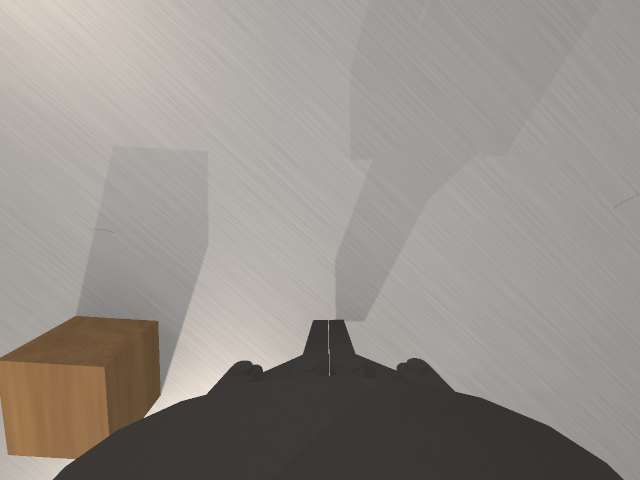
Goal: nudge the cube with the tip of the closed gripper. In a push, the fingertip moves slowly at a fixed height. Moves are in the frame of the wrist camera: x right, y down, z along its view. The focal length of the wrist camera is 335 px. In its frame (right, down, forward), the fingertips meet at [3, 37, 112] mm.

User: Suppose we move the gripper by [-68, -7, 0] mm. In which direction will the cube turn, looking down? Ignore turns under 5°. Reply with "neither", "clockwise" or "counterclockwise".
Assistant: counterclockwise
